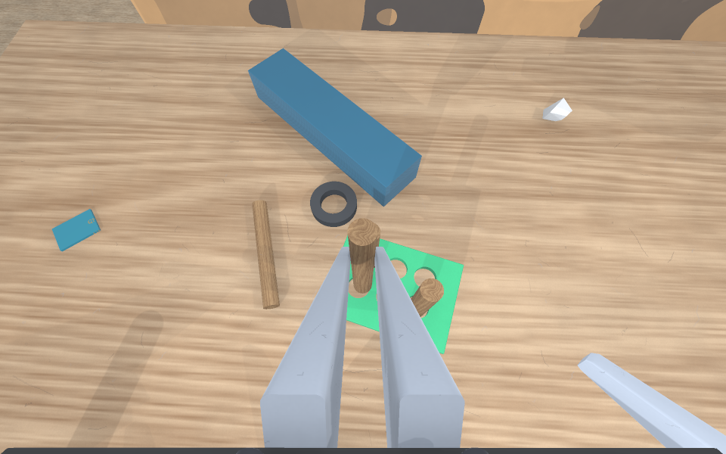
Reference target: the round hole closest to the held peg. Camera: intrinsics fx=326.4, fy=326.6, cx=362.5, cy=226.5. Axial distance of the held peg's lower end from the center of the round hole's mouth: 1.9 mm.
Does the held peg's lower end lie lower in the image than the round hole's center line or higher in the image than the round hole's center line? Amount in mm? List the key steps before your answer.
Lower end at (362, 284), round hole at (358, 286)
Gap along the axis ≈ 1.9 mm
Pushed straight in, it lands at (362, 284)
Its miss has a component of 1.8 px up in the image
Scale that way ≈ 1.51 px/mm
Offset = 1.8 / 1.51 = 1.2 mm
Answer: higher, 1.2 mm
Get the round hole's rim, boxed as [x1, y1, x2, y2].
[347, 275, 369, 298]
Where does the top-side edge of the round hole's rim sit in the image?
(358, 275)
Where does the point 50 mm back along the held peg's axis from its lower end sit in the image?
(362, 261)
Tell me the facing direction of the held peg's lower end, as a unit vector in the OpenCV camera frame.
[0.00, 0.40, 0.92]
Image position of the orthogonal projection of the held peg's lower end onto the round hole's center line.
(358, 286)
